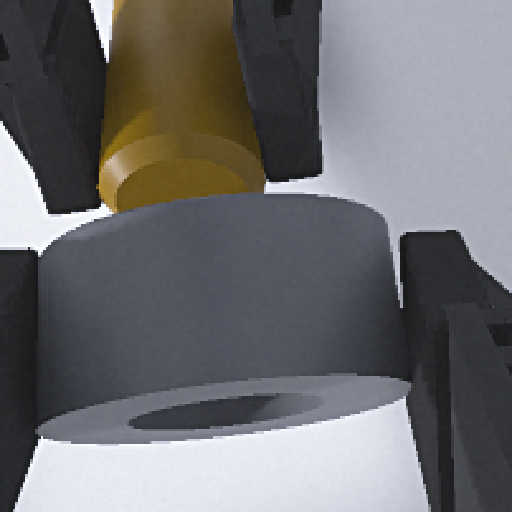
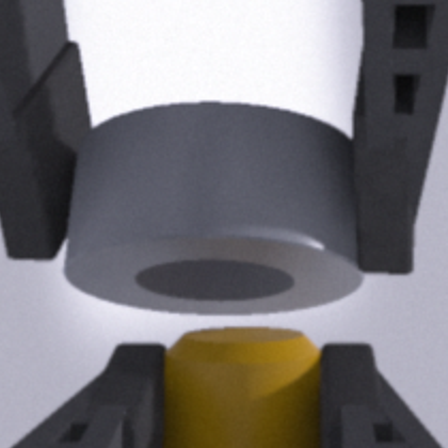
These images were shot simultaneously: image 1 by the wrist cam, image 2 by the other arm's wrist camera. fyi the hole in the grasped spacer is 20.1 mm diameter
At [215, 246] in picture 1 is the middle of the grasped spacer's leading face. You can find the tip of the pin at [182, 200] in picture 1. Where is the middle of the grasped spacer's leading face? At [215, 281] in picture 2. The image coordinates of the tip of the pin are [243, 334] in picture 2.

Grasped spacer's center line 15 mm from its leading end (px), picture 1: [226, 399]
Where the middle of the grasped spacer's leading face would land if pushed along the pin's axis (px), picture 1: [214, 197]
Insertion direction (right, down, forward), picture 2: [0.00, 0.97, -0.23]
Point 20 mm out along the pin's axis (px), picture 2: [245, 169]
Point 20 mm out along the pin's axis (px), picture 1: [180, 375]

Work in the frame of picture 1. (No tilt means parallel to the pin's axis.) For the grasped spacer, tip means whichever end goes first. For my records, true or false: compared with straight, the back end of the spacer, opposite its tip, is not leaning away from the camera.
False
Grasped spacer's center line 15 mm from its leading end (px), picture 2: [220, 168]
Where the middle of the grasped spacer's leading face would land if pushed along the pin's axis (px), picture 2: [214, 333]
